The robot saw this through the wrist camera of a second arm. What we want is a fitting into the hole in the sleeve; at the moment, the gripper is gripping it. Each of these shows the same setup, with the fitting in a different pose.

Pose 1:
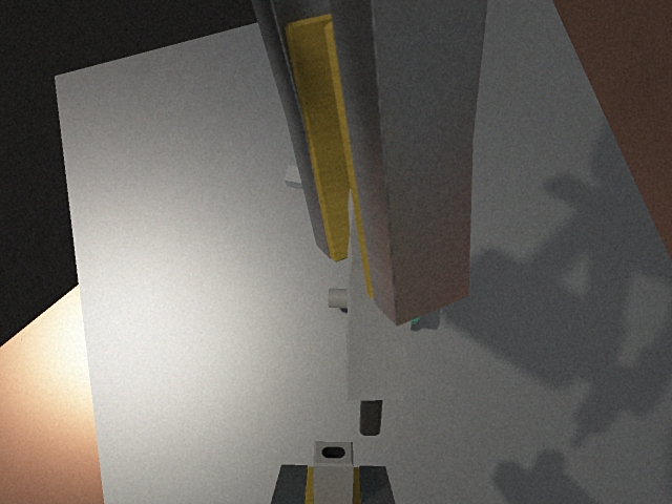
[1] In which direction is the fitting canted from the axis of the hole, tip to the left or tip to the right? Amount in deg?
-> 0°

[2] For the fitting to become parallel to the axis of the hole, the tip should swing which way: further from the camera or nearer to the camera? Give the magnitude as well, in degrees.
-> 5° nearer

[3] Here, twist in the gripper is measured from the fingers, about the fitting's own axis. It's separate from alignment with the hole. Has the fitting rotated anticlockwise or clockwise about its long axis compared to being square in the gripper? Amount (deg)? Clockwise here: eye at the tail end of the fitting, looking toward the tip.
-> 23° clockwise

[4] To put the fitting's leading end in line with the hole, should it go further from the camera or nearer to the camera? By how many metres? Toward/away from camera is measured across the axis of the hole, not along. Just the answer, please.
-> 0.0010 m nearer

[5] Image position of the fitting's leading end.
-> (369, 431)

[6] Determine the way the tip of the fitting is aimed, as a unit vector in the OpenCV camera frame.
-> [0.01, 0.85, 0.53]

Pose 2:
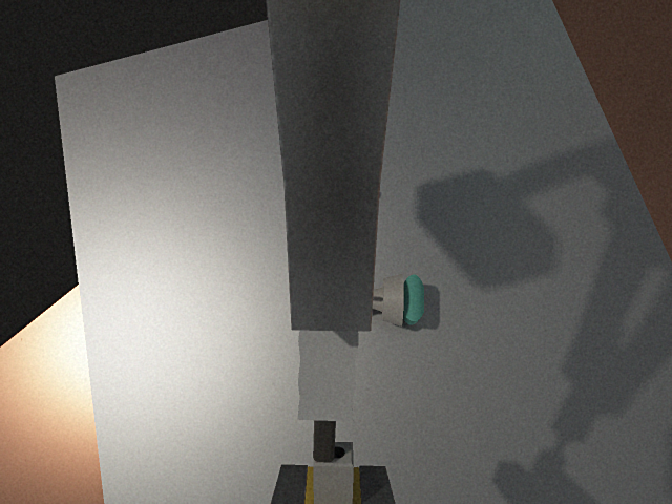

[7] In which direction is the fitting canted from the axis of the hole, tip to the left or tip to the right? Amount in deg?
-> 2° left

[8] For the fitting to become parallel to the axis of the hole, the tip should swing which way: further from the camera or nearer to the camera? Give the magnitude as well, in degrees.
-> 2° further

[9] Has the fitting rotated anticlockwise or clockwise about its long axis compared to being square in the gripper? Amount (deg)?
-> 0°

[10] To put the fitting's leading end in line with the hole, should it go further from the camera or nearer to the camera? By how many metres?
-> 0.0020 m further

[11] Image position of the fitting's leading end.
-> (323, 457)

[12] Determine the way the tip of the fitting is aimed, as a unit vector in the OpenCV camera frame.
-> [-0.03, 0.91, 0.42]

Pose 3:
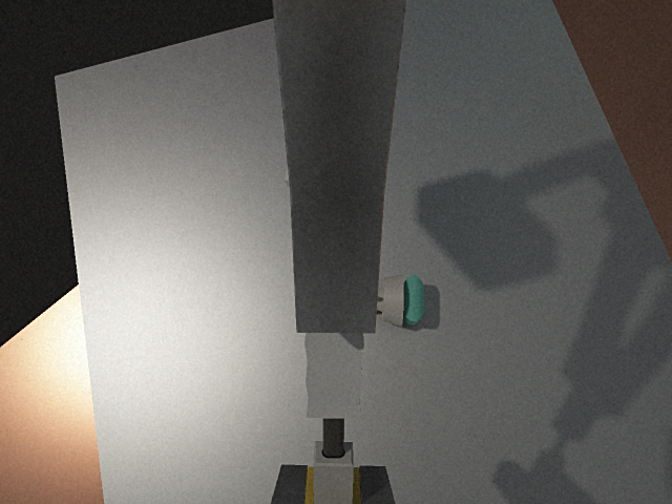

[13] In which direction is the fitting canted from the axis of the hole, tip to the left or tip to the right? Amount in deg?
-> 0°

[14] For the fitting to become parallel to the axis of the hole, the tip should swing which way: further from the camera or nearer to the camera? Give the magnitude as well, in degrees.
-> 0°

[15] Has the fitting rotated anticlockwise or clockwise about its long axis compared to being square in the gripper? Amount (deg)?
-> 0°

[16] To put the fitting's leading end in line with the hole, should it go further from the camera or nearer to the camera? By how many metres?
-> 0.0000 m

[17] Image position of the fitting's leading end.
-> (333, 451)

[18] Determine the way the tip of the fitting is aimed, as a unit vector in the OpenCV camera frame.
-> [0.00, 0.89, 0.46]

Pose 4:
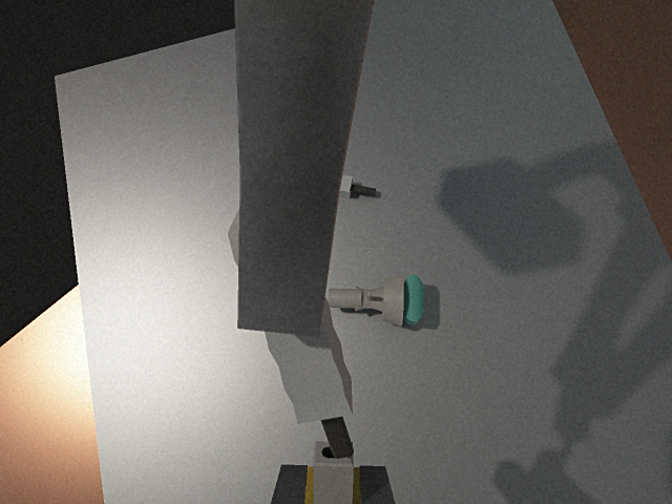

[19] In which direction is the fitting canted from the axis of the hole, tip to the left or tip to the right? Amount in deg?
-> 14° right

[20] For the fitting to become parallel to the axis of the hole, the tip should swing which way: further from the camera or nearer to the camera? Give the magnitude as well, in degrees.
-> 0°

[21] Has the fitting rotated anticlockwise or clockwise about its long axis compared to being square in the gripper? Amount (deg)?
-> 0°

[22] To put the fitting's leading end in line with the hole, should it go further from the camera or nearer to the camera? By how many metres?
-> 0.0029 m further

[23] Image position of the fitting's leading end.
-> (343, 453)

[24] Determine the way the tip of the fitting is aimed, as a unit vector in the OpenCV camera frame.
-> [0.25, 0.86, 0.44]

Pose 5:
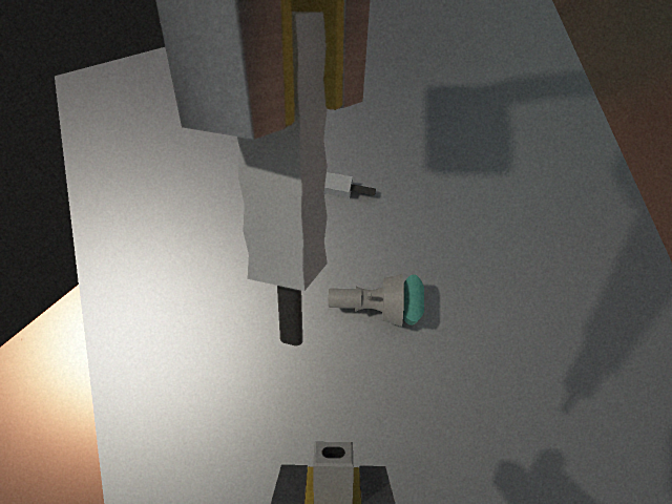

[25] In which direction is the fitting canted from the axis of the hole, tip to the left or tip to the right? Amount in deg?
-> 0°

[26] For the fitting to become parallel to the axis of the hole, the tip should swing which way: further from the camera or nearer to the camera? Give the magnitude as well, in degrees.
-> 0°

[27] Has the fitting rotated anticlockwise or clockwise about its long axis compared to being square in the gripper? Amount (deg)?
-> 9° anticlockwise

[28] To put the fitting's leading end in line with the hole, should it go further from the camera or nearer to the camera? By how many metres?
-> 0.0001 m further

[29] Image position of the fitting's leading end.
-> (291, 340)

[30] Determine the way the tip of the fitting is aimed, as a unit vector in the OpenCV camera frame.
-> [0.00, 0.88, 0.47]

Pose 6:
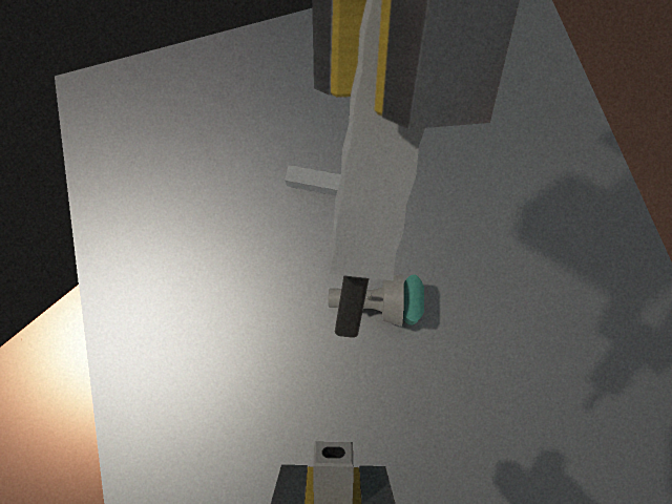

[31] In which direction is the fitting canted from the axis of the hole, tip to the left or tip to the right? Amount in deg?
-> 7° left

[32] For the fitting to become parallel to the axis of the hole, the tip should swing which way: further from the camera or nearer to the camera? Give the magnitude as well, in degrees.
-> 0°

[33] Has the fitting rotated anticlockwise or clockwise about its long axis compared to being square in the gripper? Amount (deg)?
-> 23° clockwise

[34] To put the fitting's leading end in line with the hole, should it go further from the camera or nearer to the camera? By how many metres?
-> 0.0004 m further

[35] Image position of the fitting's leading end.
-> (346, 333)

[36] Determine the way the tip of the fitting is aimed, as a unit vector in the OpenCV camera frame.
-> [-0.13, 0.88, 0.46]

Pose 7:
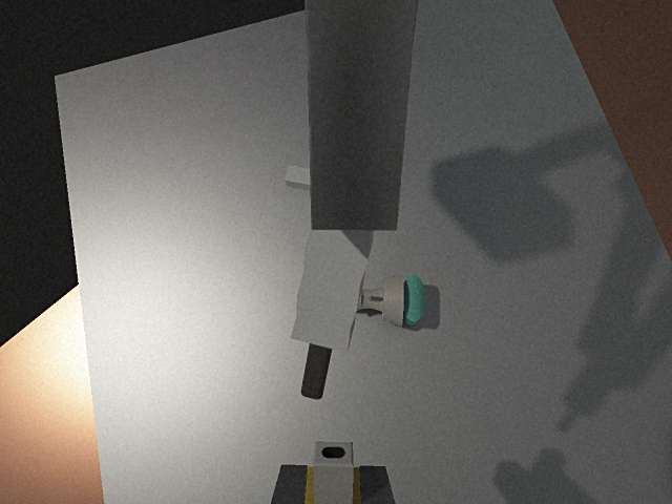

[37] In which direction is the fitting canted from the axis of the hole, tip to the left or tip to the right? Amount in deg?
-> 10° left

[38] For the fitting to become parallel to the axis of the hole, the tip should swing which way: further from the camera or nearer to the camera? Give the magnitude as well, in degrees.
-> 3° further

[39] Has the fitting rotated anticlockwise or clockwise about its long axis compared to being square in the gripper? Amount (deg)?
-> 10° clockwise

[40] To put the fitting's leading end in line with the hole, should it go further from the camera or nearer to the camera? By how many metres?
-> 0.0006 m further

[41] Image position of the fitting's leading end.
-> (311, 394)

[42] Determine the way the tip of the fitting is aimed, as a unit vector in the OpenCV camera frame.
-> [-0.17, 0.90, 0.40]

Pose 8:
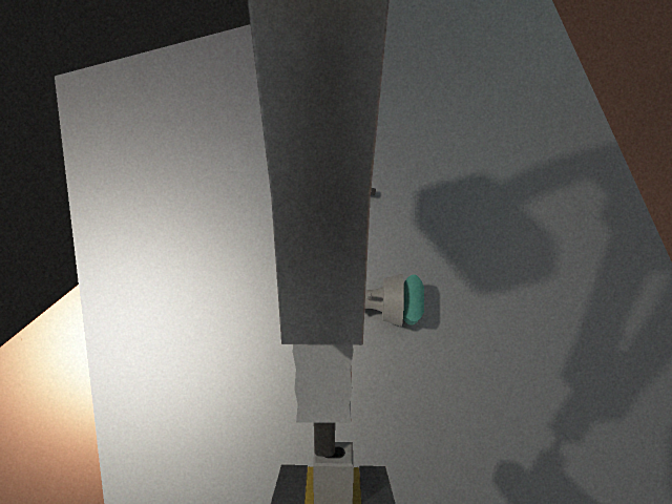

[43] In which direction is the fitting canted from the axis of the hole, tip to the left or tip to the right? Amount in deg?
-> 0°

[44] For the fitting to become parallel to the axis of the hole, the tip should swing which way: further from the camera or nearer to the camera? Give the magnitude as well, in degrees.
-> 3° nearer

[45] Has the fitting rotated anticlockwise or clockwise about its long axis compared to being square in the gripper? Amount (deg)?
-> 0°

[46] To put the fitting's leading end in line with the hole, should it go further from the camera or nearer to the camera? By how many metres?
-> 0.0001 m further

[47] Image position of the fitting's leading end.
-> (324, 451)

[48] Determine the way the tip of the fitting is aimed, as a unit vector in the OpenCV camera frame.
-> [0.00, 0.86, 0.51]
